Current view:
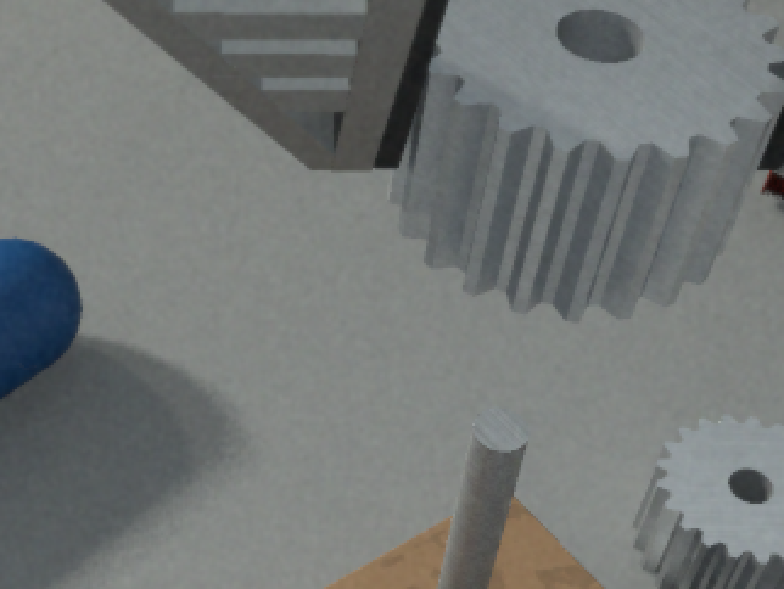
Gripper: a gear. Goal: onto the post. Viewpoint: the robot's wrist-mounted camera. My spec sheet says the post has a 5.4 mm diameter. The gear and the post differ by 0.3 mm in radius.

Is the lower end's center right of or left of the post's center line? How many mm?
0 mm
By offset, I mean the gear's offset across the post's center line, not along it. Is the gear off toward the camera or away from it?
toward
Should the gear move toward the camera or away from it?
away
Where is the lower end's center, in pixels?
(555, 199)
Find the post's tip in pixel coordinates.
(501, 429)
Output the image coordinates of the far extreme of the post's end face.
(506, 409)
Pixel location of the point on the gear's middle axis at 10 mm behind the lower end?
(586, 89)
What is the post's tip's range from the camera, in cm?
13.9 cm
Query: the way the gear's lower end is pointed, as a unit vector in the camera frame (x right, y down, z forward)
[-0.03, 0.62, 0.79]
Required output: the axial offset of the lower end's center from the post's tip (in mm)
34 mm
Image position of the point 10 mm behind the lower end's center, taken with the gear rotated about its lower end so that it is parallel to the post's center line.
(583, 88)
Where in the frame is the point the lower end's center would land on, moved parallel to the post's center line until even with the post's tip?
(487, 478)
